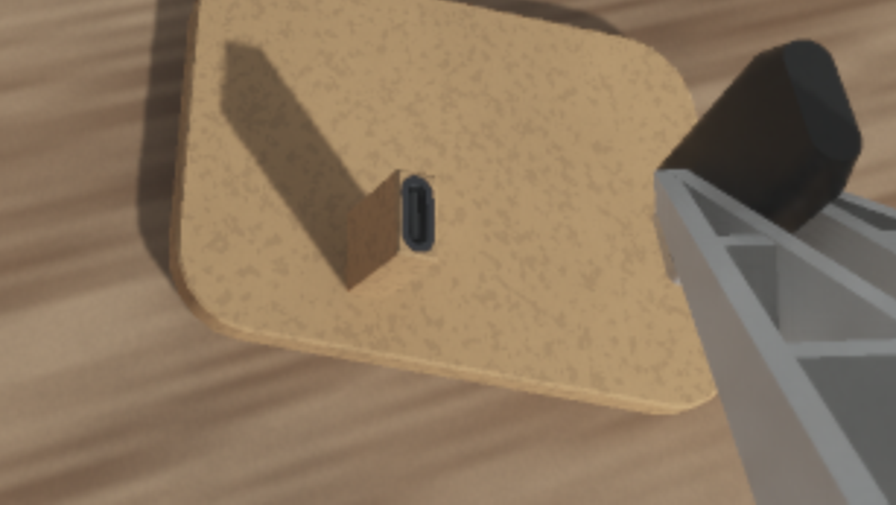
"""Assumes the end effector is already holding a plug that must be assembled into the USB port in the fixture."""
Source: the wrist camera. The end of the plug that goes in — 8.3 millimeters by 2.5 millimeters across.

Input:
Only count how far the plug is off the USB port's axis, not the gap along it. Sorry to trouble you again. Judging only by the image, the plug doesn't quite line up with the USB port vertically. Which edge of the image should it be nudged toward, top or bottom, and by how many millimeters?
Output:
Top, 15 mm
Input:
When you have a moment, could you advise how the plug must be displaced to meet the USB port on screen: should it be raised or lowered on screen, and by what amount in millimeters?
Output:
Raised, 15 mm
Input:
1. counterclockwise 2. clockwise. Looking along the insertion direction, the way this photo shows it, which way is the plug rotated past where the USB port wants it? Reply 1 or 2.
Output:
1
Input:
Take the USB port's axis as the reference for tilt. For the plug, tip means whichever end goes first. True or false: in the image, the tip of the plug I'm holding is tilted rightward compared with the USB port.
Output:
True
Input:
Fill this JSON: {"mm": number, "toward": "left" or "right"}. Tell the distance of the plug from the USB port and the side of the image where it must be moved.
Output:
{"mm": 12, "toward": "left"}
